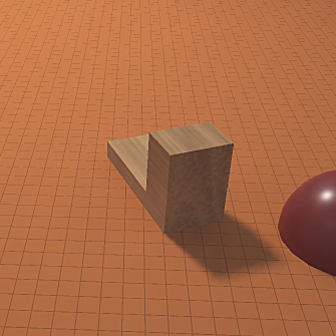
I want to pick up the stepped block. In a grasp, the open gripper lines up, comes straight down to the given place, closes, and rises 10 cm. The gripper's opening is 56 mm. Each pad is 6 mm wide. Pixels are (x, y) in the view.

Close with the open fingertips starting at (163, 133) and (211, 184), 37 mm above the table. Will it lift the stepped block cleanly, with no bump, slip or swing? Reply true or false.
true
